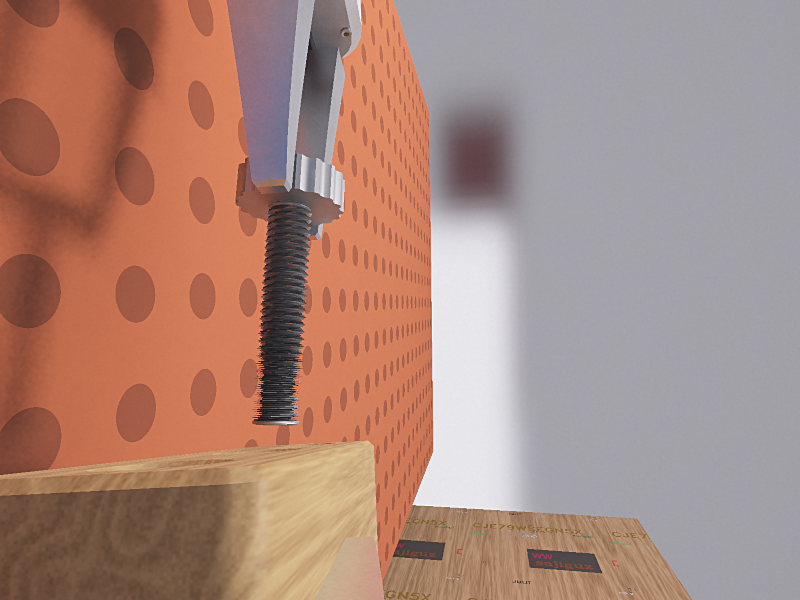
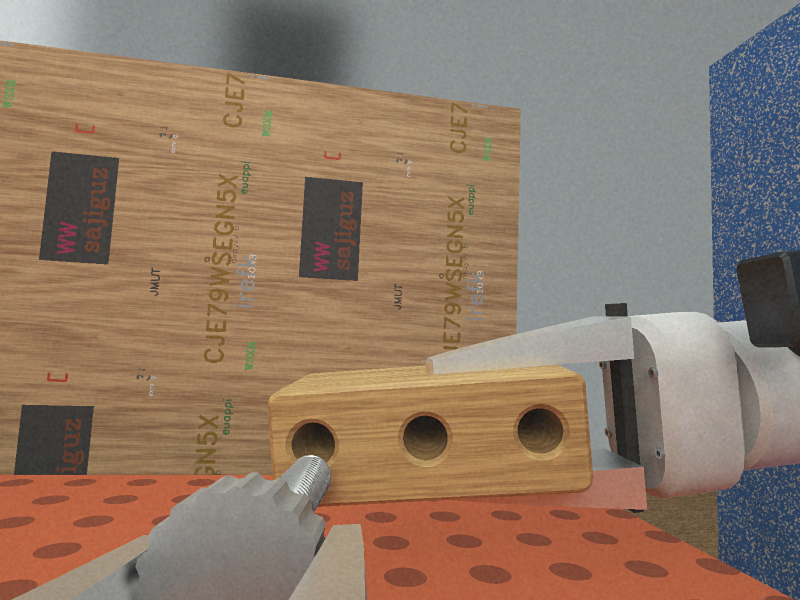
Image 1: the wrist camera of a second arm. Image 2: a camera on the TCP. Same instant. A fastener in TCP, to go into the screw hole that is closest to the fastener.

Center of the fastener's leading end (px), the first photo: (275, 424)
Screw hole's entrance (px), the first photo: (303, 444)
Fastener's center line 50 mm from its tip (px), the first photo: (285, 278)
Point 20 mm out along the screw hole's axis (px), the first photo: (303, 384)
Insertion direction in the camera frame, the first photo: [0.05, 0.97, -0.25]
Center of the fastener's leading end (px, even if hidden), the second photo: (310, 475)
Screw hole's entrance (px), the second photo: (312, 446)
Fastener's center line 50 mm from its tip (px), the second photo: (277, 520)
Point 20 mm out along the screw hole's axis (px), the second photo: (298, 461)
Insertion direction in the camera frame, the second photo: [0.06, 0.02, 1.00]
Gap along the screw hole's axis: 7.2 mm
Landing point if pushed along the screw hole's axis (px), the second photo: (315, 469)
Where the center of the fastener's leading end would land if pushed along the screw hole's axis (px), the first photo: (275, 446)
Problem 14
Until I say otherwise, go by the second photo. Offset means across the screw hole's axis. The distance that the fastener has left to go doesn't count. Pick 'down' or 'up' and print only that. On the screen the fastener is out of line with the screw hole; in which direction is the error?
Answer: down
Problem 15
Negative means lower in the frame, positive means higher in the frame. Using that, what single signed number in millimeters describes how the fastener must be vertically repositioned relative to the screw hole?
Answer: +9.2 mm
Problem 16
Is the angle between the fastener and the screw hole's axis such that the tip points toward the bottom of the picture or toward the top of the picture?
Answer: Down
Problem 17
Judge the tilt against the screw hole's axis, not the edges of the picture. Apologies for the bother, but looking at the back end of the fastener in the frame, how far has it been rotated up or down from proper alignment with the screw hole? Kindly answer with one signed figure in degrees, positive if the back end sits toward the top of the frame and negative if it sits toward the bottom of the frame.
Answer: +5°
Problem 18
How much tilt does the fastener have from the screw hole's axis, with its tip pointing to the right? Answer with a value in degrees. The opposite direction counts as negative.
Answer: -3
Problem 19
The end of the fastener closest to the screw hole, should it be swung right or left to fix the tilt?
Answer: It should be swung right.
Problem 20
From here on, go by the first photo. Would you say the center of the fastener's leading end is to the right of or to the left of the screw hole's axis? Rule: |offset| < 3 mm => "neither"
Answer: Left
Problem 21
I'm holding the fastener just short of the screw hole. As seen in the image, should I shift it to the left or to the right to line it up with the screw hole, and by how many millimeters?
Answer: To the right, 9.1 mm
